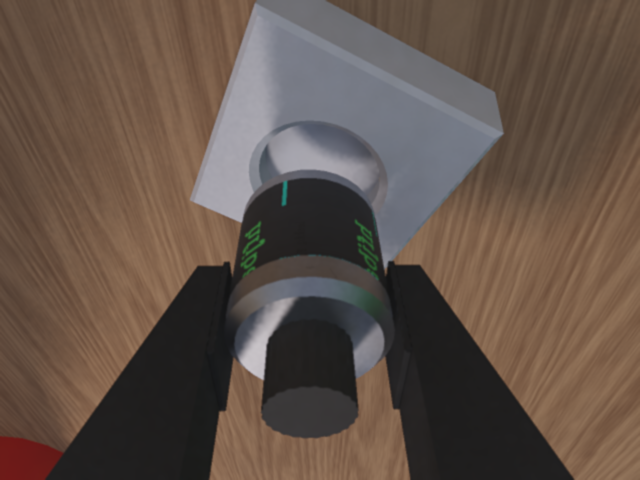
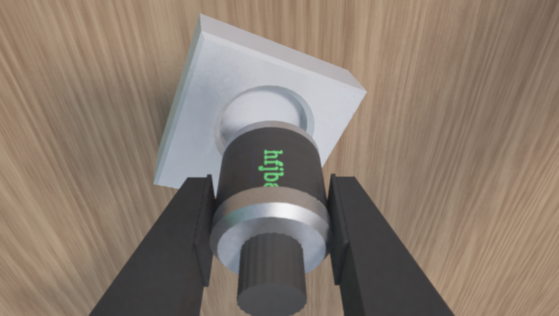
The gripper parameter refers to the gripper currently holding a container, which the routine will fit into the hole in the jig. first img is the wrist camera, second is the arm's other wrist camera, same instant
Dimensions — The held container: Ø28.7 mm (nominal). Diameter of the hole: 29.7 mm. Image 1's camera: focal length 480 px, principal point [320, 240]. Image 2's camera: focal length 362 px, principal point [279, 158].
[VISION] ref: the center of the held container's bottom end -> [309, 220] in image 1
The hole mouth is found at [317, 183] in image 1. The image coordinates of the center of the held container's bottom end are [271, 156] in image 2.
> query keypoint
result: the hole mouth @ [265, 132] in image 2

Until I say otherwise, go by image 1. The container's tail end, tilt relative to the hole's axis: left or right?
Right
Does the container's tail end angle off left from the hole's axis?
No
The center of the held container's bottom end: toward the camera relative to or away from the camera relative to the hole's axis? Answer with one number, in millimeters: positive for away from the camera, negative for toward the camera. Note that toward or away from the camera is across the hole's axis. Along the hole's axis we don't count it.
-0.1
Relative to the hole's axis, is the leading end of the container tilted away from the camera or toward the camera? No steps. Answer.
Away
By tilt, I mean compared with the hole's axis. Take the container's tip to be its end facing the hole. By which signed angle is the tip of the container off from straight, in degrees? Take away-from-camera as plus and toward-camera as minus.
+6°
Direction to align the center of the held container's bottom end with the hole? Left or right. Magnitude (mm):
Left, 0.4 mm
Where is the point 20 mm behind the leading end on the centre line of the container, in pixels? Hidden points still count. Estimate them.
[309, 285]
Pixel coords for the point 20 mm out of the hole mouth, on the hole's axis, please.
[301, 240]
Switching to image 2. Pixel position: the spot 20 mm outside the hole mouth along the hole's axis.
[276, 168]
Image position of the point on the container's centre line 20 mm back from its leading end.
[271, 205]
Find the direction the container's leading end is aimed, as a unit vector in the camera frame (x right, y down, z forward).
[-0.02, -0.64, 0.76]
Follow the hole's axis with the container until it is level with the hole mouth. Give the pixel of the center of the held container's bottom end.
[264, 132]
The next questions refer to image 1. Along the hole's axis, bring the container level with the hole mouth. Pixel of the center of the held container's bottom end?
[318, 183]
